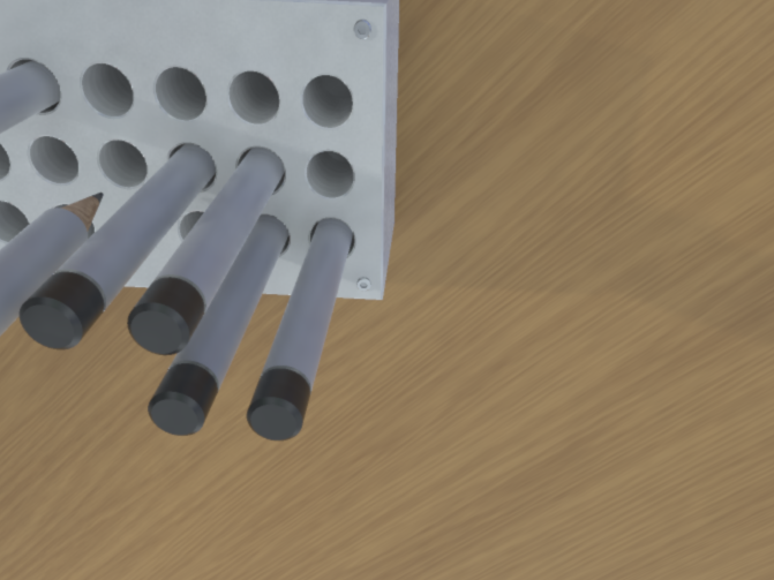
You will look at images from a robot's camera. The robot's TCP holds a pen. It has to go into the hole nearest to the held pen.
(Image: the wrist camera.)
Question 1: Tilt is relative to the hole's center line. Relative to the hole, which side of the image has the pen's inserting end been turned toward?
Left

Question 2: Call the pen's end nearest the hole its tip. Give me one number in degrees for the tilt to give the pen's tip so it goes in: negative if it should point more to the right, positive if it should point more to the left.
-1.6°

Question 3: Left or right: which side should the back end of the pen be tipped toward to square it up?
Left

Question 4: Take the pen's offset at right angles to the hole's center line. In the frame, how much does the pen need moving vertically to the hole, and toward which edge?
2.3 mm, toward the top edge

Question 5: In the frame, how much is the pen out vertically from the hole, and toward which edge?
2.3 mm, toward the bottom edge

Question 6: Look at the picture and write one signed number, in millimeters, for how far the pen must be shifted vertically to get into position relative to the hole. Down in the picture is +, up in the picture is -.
-2.3 mm
